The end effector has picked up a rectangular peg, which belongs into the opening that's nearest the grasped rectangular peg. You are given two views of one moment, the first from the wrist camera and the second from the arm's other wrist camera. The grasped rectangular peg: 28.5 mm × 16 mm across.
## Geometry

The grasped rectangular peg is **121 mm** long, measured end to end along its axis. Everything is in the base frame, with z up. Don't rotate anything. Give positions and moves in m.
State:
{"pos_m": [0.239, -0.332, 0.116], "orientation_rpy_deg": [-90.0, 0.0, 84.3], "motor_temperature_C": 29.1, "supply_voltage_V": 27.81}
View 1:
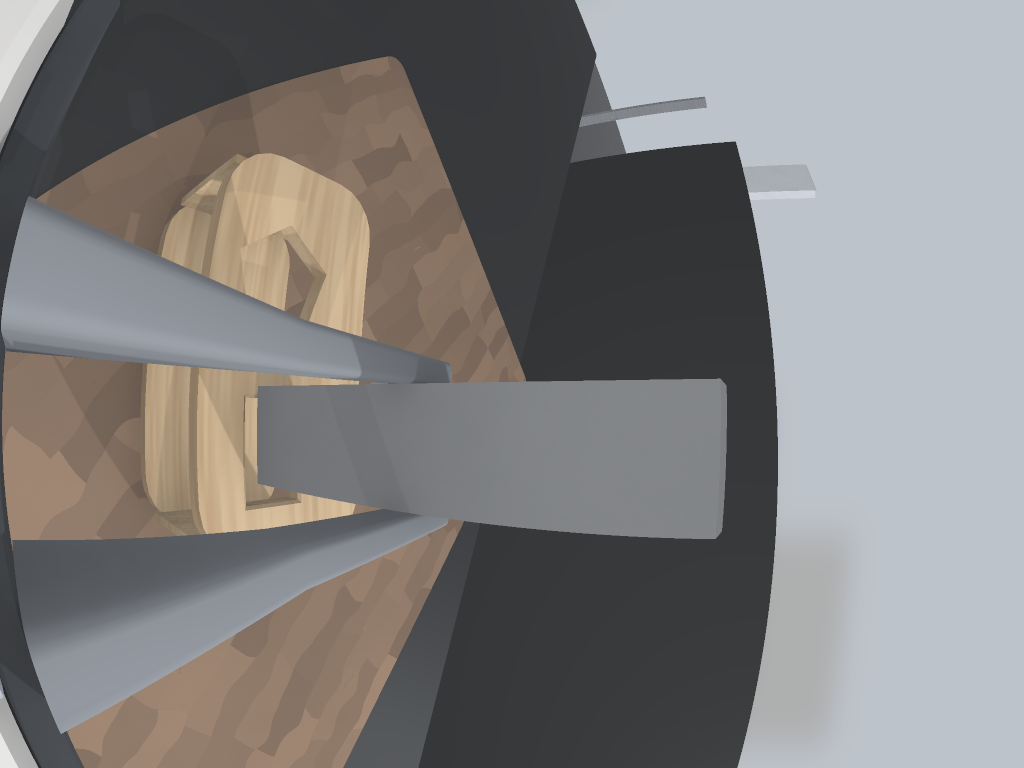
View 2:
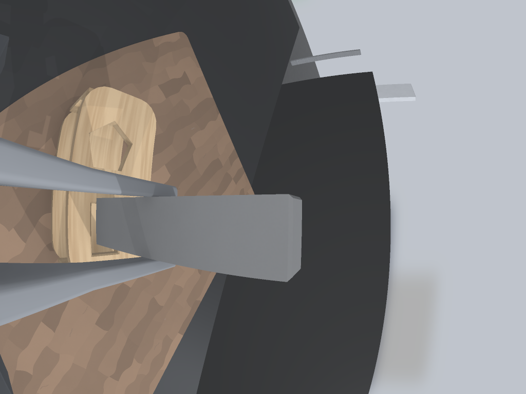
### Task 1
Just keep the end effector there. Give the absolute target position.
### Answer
[0.239, -0.332, 0.116]
